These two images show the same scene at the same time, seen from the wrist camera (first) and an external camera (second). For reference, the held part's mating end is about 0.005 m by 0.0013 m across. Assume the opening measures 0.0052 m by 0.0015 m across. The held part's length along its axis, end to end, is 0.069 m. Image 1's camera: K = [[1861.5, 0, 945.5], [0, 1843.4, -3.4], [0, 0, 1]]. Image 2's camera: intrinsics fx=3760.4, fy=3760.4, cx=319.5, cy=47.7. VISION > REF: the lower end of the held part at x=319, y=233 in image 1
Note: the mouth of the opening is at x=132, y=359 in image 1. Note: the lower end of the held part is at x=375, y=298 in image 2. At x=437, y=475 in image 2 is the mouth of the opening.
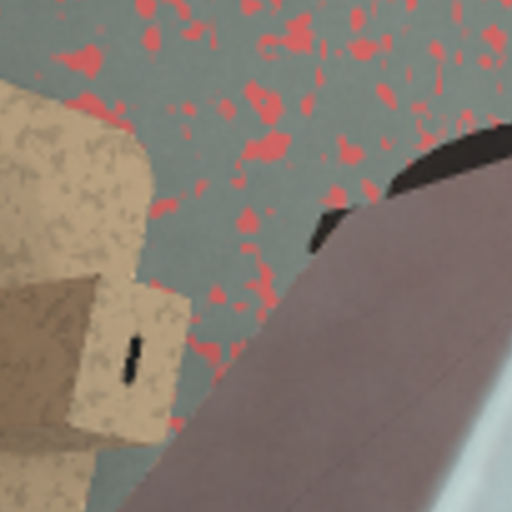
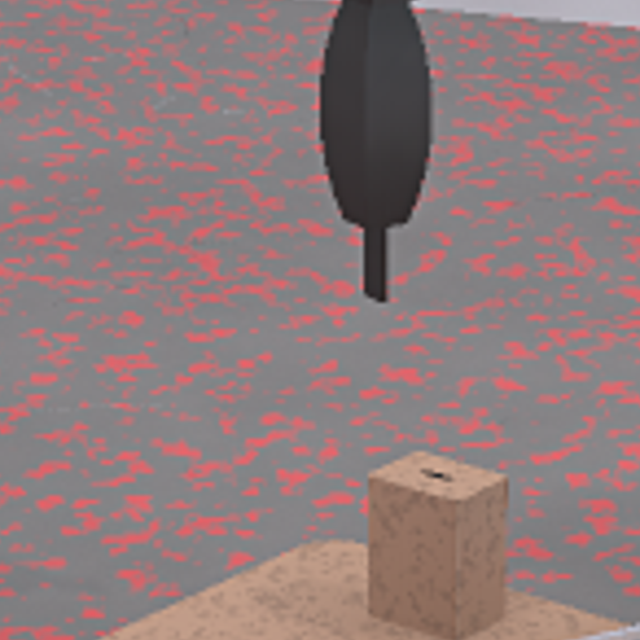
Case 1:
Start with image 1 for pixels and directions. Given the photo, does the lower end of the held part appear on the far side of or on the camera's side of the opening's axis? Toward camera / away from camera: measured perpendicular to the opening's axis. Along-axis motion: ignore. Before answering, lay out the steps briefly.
Image 1: tip at x=319, y=233, opening at x=132, y=359
Image 2: tip at x=375, y=298, opening at x=437, y=475
Let g be the gap along the axis, d the offset away from image 1's camera, and s the offset downward in image 1
s ≈ -10.1 mm
In image 1 it looks 17.2 mm out along the axis: 0.64 g + 0.77 d + 0.03 s = 17.2
In image 2 it looks 23.5 mm out along the axis: 0.93 g + 0.34 d - 0.11 s = 23.5
Solving: g = 22.6 mm, d = 3.9 mm
Final answer: far side

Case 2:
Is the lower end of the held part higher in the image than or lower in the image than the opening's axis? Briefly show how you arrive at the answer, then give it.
Tip at x=319, y=233, opening at x=132, y=359
Gap along the axis ≈ 22.5 mm
Pushed straight in, it lands at x=157, y=256
Its miss has a component of 99.3 px up in the image
Scale that way ≈ 9.81 px/mm
Offset = 99.3 / 9.81 = 10.1 mm
Final answer: higher

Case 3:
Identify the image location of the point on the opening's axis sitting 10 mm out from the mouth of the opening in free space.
x=203, y=352

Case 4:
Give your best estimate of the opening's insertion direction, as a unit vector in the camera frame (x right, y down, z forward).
[-0.89, 0.16, 0.43]

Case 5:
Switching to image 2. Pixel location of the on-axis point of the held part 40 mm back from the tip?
x=375, y=7

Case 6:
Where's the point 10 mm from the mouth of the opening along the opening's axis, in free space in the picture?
x=438, y=404

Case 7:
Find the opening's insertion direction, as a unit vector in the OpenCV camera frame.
[0.00, 0.97, 0.25]

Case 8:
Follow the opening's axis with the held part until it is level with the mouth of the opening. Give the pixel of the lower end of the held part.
x=375, y=456
